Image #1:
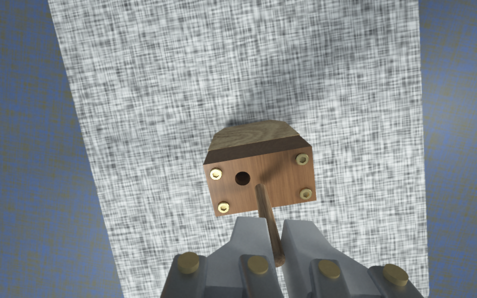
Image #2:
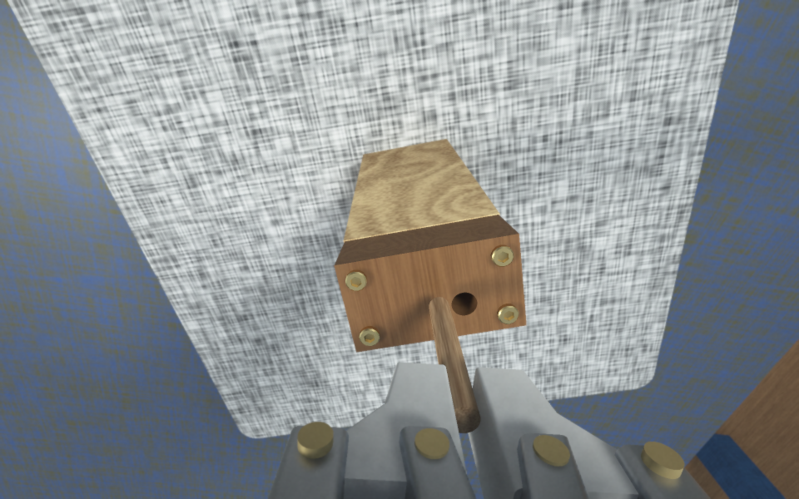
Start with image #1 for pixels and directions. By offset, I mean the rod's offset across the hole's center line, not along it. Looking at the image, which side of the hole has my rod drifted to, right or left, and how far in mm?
Right, 7.9 mm

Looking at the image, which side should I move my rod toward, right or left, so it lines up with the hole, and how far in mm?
Left, 7.9 mm

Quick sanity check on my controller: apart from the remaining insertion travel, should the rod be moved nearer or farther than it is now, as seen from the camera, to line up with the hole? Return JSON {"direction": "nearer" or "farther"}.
{"direction": "nearer"}
